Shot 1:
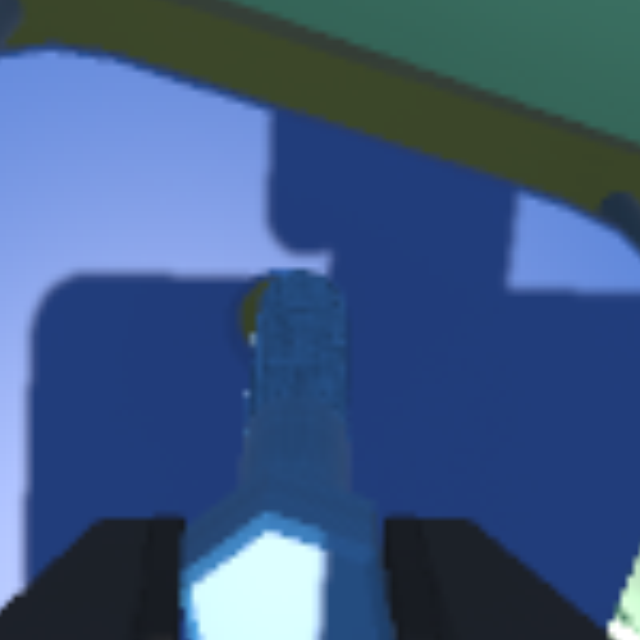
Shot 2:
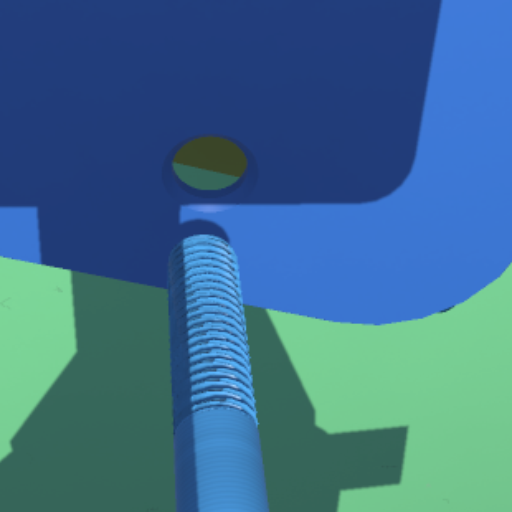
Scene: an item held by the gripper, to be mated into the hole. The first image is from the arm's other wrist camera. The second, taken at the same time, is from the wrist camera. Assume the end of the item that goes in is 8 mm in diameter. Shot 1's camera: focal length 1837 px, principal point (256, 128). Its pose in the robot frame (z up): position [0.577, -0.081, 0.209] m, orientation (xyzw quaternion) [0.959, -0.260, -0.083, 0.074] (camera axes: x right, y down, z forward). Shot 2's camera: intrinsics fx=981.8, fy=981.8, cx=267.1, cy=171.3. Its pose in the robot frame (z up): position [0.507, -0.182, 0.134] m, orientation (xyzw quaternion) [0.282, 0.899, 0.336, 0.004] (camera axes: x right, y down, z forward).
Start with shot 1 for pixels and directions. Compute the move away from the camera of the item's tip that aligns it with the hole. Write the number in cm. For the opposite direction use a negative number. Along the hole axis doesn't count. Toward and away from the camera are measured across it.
0.5
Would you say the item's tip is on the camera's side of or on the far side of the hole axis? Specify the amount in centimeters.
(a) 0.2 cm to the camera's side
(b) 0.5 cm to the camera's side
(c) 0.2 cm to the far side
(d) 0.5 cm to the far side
b
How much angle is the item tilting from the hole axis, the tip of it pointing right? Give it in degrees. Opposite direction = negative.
2.8
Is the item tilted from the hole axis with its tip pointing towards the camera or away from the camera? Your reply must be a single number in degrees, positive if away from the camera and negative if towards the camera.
-3.0
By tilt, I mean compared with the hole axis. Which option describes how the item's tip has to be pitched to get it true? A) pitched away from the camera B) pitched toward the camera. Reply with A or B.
A
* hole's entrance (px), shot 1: (286, 325)
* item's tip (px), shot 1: (302, 309)
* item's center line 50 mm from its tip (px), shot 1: (286, 609)
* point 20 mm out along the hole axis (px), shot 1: (290, 404)
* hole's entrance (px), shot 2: (210, 174)
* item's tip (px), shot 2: (202, 260)
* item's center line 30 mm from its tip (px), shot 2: (219, 470)
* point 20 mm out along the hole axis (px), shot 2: (212, 289)
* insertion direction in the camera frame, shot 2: [-0.06, -0.58, 0.81]
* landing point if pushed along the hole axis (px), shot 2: (201, 207)
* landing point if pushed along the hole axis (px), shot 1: (299, 275)
